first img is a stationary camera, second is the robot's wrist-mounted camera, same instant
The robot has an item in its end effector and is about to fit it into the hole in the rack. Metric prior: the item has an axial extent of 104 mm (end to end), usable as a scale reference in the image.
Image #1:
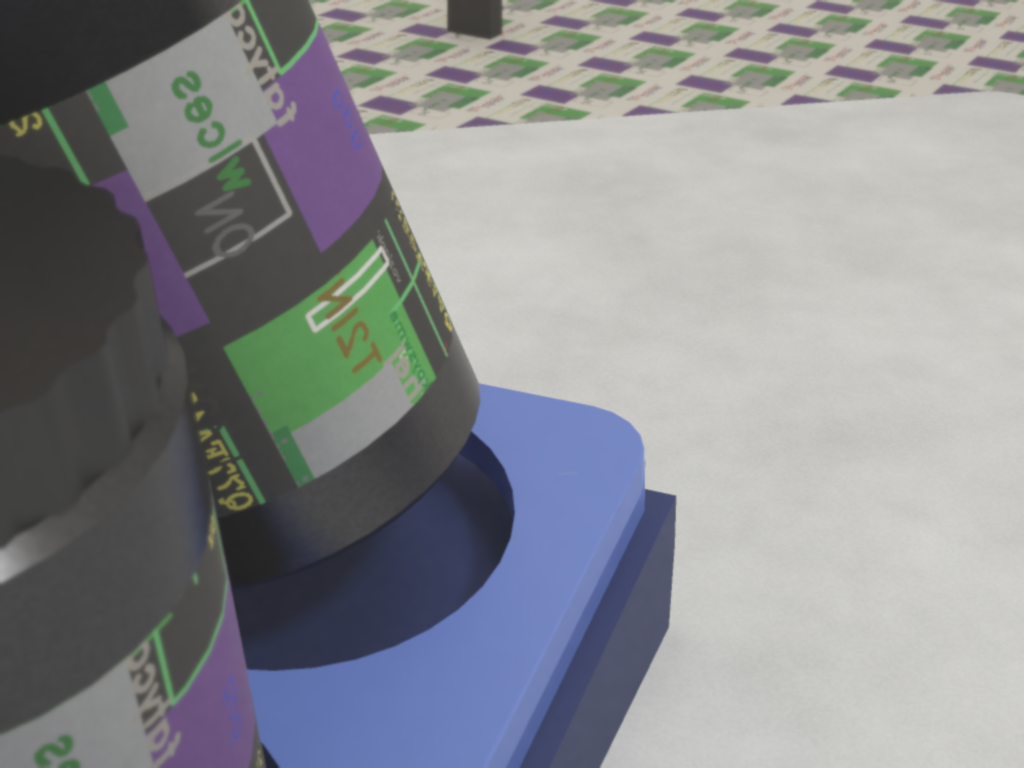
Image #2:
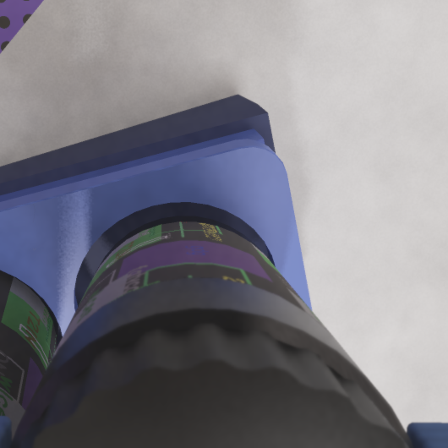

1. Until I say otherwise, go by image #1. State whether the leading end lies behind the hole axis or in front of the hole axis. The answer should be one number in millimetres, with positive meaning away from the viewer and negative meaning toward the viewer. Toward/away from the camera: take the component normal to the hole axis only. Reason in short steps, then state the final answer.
Image #1: leading end at (302, 465), hole at (304, 516)
Image #2: leading end at (185, 313), hole at (177, 296)
Let g be the gap along the axis, d the offset away from image #1's camera, and s the offset to the right in image #1
s ≈ 0.9 mm
In image #1 it looks 7.8 mm out along the axis: 0.77 g + 0.64 d = 7.8
In image #2 it looks 5.5 mm out along the axis: 0.57 g - 0.46 d + 0.68 s = 5.5
Solving: g = 9.3 mm, d = 0.9 mm
Answer: 0.9
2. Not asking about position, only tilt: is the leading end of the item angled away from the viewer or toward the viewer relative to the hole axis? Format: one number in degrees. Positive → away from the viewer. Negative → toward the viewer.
-8
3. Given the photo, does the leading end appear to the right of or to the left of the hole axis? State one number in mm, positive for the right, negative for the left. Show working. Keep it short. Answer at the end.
Leading end at (302, 465), hole at (304, 516)
Gap along the axis ≈ 9.4 mm
Pushed straight in, it lands at (309, 511)
Its miss has a component of 5.5 px to the right
Scale that way ≈ 6.31 px/mm
Offset = 5.5 / 6.31 = 0.9 mm
Answer: 0.9
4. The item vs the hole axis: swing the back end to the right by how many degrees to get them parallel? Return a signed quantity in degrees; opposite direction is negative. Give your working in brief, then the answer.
Leading end at (302, 465)
50 mm back along its center line: (156, 190)
If it were straight, that would be at (260, 183)
The difference has a component of 105.3 px to the left
At about 7.27 px/mm, that's 105.3 / 7.27 = 14.5 mm
Its back end leans asin(14.5 / 50) = 17° that way, so its leading end points to the right
Answer: 17
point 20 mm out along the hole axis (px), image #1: (289, 416)
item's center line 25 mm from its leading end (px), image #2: (189, 345)
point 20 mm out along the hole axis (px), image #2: (186, 336)
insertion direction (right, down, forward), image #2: [-0.07, -0.28, 0.96]
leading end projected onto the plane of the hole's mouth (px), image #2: (181, 295)
